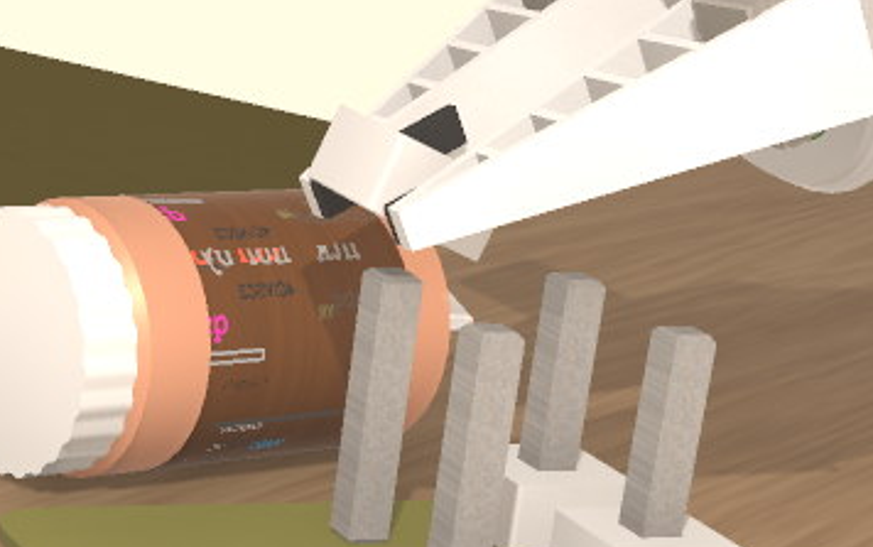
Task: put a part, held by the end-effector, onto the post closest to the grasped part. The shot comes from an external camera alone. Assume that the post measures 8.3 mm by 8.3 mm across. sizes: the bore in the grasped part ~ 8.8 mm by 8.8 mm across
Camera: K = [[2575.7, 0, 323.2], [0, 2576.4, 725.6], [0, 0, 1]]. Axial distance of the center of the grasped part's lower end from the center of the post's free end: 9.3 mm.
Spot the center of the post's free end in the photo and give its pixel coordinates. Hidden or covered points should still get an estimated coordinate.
[393, 271]

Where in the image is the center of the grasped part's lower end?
[391, 218]

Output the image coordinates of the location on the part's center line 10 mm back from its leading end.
[415, 167]

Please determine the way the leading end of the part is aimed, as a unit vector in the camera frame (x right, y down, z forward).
[-0.44, 0.88, 0.21]

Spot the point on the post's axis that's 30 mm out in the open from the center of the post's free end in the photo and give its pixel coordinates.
[416, 104]

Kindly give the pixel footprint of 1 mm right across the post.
5.5

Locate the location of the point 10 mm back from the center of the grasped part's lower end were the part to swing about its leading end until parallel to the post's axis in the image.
[398, 163]

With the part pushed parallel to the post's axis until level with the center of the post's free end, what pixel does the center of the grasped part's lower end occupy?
[384, 270]

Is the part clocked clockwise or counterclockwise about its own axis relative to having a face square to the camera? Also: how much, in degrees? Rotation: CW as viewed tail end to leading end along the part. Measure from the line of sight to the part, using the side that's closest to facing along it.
counterclockwise, 31°

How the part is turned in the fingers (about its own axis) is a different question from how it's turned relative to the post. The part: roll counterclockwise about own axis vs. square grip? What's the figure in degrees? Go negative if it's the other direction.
+1

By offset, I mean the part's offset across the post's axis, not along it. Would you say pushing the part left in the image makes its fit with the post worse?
Yes

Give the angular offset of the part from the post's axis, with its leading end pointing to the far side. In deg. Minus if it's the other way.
-9

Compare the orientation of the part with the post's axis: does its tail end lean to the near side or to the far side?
far side

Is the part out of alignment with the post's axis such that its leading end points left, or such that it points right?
left

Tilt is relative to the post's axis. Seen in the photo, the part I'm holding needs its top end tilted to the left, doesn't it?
Yes
